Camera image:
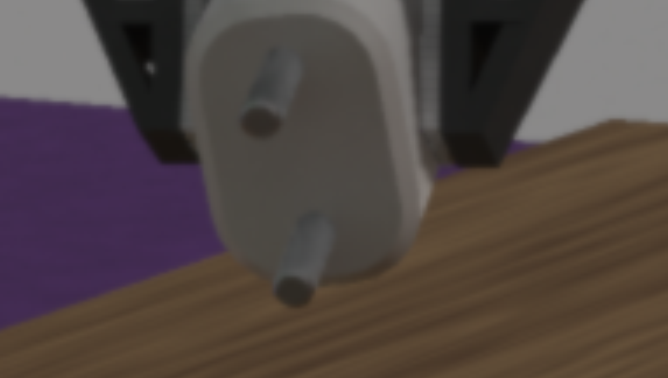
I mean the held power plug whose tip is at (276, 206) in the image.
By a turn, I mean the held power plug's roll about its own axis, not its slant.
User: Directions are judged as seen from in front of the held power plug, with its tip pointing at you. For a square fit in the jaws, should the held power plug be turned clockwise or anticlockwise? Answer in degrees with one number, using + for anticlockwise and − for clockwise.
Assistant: -6
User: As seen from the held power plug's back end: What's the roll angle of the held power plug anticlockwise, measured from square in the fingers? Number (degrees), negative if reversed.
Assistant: -6
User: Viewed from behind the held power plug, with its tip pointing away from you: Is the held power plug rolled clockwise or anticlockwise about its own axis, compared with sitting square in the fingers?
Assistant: Clockwise
